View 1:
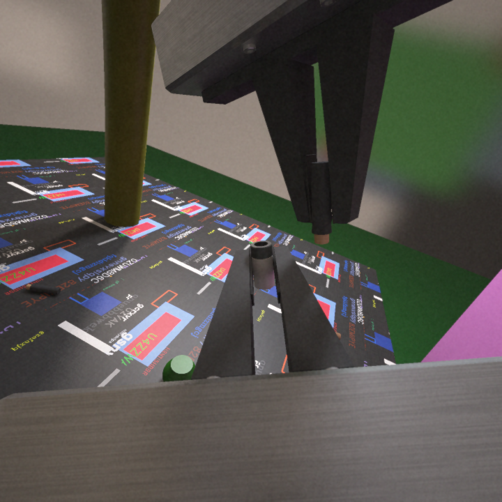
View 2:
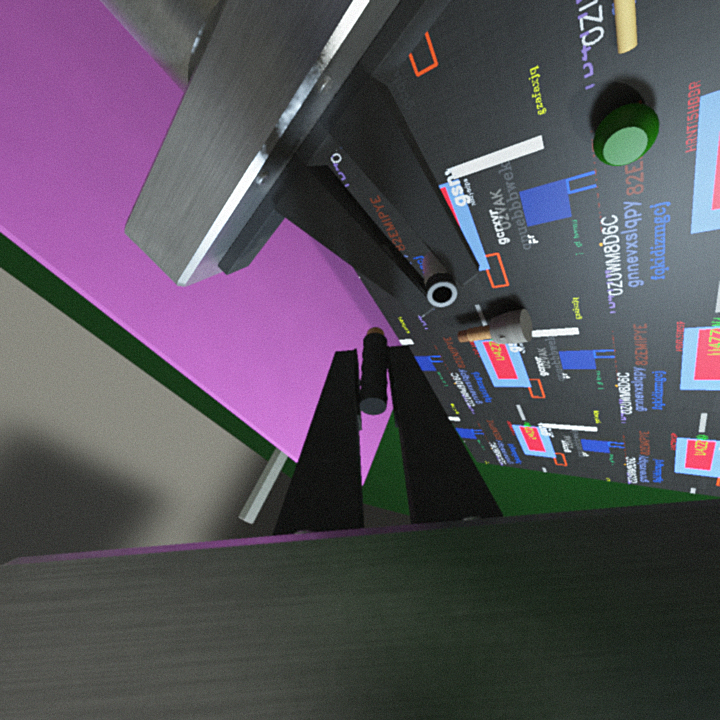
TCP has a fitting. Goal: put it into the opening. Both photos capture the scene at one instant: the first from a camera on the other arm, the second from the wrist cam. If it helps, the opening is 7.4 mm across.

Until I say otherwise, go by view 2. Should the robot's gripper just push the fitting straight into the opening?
No. Move the fitting 26.0 mm right and 15.8 mm toward the camera. Then guide it straight in.
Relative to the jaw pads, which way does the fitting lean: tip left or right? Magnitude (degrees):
right, 5 degrees
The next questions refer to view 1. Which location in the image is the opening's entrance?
[261, 243]
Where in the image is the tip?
[321, 241]
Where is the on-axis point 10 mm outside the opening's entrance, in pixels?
[259, 225]
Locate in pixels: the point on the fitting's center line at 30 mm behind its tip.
[321, 179]
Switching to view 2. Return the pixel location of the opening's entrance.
[442, 294]
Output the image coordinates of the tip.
[375, 333]
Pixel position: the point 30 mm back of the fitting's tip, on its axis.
[373, 389]
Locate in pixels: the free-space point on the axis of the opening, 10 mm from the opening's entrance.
[445, 311]
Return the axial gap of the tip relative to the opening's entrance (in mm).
0.2 mm
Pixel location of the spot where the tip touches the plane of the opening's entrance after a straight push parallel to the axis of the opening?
[375, 333]
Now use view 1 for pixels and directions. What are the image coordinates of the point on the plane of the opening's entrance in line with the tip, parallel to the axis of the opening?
[321, 242]
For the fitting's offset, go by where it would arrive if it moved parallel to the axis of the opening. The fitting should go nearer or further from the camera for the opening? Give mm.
Further, 1.4 mm.
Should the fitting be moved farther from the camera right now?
Yes
